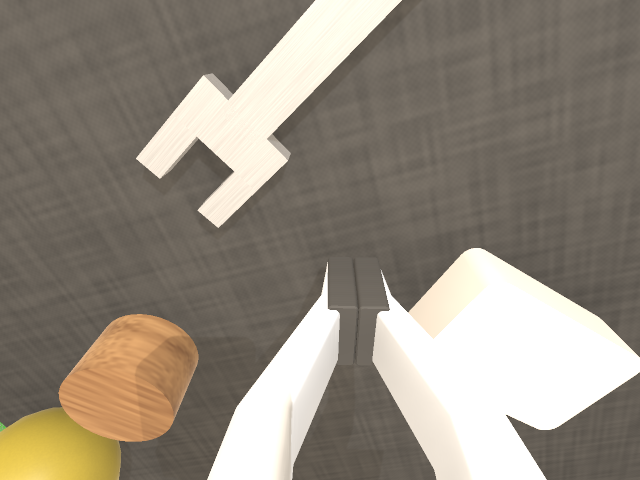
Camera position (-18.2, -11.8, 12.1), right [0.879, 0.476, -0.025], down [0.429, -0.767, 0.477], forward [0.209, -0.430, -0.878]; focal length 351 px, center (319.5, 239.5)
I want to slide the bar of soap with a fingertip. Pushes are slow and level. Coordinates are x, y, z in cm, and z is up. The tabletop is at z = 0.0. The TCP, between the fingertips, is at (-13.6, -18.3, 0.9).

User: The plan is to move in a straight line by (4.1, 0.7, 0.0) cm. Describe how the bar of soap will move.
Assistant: It slides along with almost no turn.

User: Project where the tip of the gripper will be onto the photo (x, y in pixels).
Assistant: (447, 313)
